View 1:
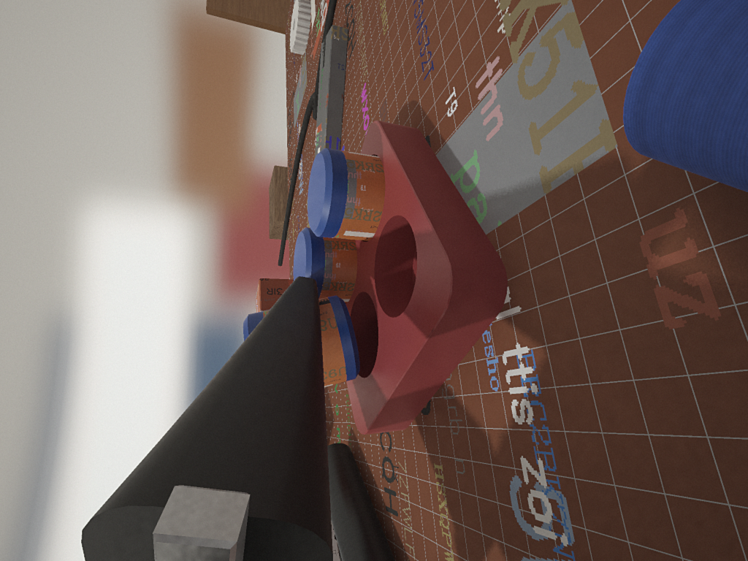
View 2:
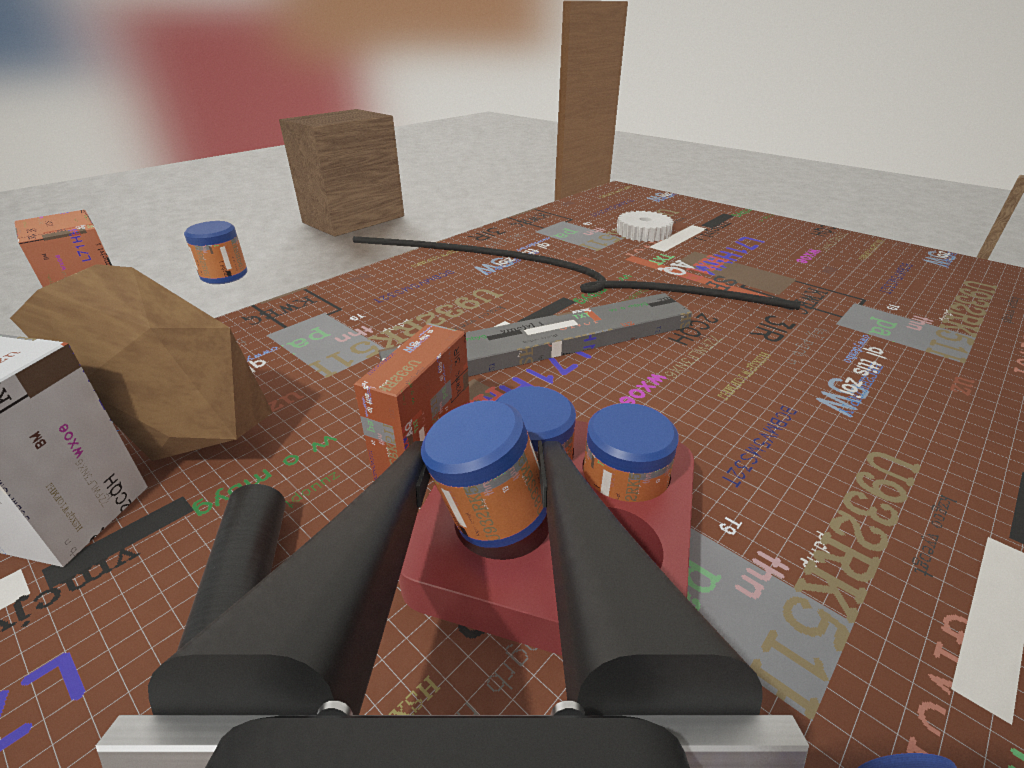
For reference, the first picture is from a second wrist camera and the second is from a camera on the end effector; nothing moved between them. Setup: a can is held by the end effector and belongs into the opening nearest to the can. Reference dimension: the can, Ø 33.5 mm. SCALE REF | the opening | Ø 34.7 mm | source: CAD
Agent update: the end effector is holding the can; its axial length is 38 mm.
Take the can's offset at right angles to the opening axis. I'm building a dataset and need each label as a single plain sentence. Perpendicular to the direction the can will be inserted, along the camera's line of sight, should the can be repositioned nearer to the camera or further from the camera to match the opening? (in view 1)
It should be repositioned further from the camera.

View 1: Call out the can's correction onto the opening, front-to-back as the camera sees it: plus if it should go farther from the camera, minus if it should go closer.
+1.7 mm

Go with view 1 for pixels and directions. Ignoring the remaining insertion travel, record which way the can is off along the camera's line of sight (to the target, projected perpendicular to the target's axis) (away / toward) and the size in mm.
Toward, 1.7 mm

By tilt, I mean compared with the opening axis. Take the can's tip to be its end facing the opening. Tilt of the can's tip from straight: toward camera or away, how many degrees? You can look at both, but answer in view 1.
Toward, 11°

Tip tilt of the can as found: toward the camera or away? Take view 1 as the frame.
As found, the tip is tilted 11° toward the camera.

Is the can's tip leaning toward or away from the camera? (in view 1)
It's leaning toward the camera.

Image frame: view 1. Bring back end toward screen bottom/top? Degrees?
Toward screen top, 12°

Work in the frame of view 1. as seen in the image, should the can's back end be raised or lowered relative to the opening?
it should be raised.

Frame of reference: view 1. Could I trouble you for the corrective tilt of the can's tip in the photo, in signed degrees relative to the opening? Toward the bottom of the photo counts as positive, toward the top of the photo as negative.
+12°
